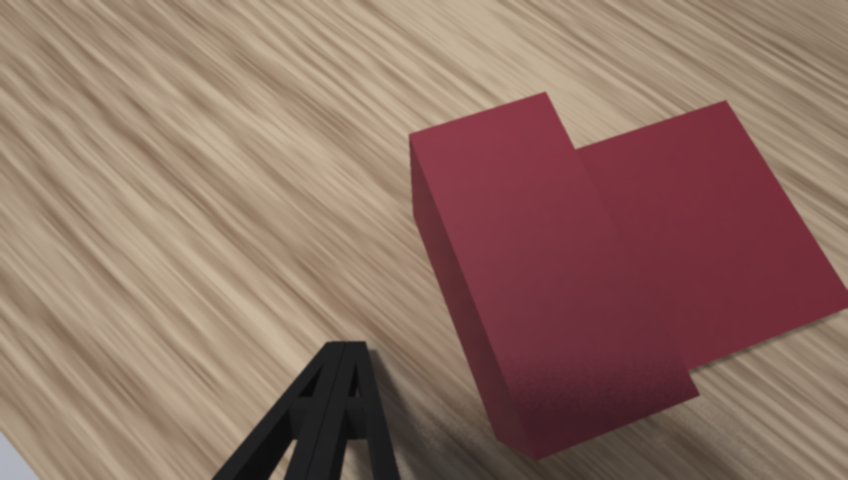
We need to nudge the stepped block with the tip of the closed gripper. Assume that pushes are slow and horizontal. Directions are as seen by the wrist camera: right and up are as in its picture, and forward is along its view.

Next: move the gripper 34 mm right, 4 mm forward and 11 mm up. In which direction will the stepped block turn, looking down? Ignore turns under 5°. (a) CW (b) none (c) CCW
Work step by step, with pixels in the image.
The push goes from [346, 351] to [494, 299].
In the image, it goes mostly right.
The center of mass is at [574, 266]. Projected to the push's height, it's at [563, 276].
The push's line passes through the center of mass.
Pushing right, through the center of mass, slides it with almost no turn.
Answer: b
